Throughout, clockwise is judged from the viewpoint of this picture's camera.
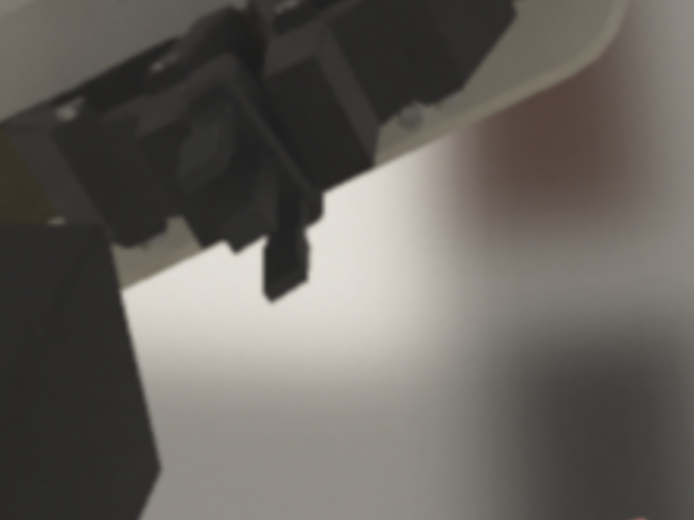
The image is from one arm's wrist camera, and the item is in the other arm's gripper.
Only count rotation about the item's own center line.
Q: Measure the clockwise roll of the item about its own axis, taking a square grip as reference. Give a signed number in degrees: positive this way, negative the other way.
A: -6
